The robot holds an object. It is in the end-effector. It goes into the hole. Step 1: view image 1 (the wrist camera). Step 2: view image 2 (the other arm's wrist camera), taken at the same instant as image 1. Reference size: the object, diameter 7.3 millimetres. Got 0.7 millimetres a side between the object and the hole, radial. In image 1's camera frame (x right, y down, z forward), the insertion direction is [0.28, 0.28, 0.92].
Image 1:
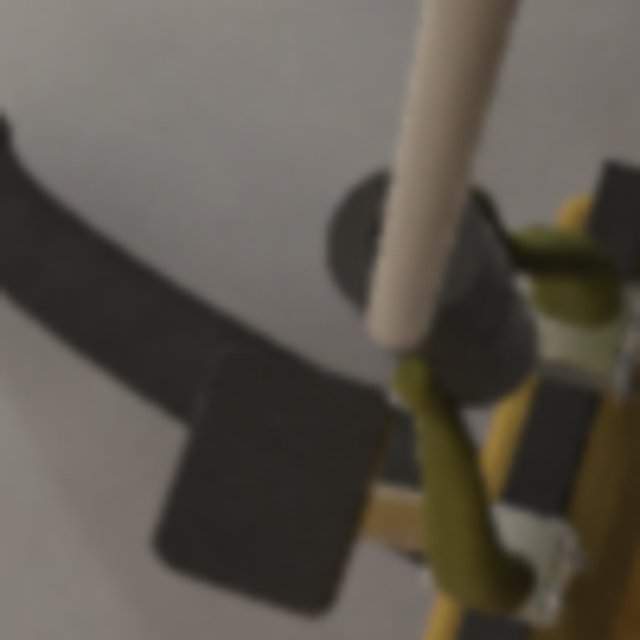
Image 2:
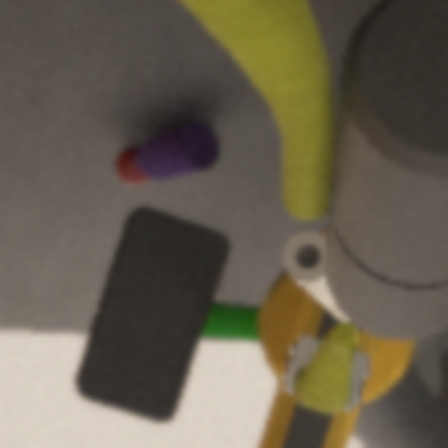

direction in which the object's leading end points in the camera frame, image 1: [0.00, 0.31, 0.95]
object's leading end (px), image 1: [398, 320]
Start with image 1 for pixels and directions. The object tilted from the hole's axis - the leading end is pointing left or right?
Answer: left
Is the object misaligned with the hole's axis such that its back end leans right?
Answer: yes
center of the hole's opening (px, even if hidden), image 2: [401, 266]
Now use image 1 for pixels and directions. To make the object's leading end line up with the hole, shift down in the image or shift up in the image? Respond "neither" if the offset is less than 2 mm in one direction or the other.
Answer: up
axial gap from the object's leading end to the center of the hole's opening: 10 mm
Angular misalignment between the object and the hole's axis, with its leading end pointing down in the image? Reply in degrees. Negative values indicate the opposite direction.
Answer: 2
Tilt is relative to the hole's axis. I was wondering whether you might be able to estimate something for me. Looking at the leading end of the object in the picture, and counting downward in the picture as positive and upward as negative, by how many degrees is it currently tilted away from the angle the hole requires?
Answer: +2°
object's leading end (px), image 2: [308, 256]
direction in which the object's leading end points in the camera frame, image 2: [-0.12, 0.04, -0.99]
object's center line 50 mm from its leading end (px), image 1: [437, 152]
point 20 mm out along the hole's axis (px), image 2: [389, 315]
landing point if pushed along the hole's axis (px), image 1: [415, 343]
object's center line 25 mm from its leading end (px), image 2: [323, 274]
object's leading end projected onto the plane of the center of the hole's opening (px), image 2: [309, 228]
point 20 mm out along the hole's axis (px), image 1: [369, 187]
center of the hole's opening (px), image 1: [404, 241]
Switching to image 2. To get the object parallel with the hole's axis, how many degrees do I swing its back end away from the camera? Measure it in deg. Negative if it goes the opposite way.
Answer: -16
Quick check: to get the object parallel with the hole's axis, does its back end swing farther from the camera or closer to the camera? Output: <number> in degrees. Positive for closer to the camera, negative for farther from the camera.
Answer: 16
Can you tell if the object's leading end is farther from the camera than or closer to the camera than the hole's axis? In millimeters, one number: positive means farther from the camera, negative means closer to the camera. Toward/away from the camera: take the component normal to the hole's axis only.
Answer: 3
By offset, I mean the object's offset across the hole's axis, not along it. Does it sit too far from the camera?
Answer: Yes.
